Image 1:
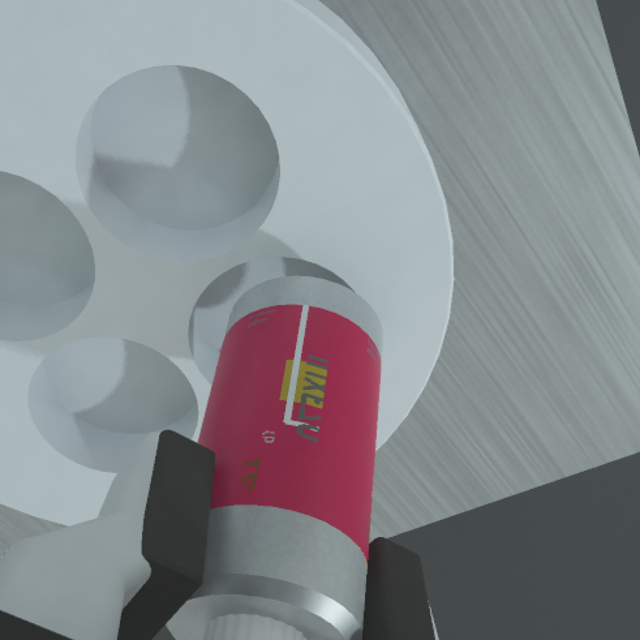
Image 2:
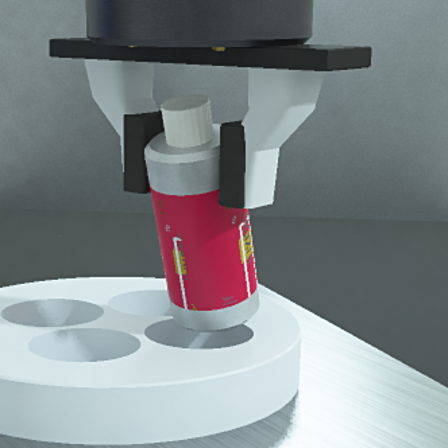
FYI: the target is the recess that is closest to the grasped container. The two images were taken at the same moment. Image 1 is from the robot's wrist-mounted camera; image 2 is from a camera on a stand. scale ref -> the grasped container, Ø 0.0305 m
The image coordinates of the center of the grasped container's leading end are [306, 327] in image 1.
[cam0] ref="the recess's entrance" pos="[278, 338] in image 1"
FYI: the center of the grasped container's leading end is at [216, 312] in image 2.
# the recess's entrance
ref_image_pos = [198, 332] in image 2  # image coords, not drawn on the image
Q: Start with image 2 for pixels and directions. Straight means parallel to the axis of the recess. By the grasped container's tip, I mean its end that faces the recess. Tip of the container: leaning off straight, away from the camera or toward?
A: Away
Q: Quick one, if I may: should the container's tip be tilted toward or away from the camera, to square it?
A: Toward
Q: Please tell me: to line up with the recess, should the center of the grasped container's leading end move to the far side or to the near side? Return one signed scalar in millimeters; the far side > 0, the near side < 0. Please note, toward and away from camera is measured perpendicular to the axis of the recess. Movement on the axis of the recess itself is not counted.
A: -6
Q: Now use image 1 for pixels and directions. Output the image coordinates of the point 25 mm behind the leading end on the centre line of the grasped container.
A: [290, 426]
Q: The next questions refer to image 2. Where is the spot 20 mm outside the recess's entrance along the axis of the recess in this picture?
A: [199, 275]
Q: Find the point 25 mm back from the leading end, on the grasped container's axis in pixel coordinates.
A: [206, 248]
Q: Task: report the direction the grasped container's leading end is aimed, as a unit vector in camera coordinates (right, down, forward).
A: [0.16, 0.86, 0.49]
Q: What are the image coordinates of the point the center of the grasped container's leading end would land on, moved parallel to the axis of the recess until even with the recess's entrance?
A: [216, 327]
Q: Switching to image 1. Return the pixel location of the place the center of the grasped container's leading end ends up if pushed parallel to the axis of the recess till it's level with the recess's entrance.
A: [305, 313]
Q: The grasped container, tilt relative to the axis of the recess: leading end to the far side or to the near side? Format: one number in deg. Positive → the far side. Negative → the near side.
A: -14
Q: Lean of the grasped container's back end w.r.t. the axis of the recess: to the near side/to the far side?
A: far side
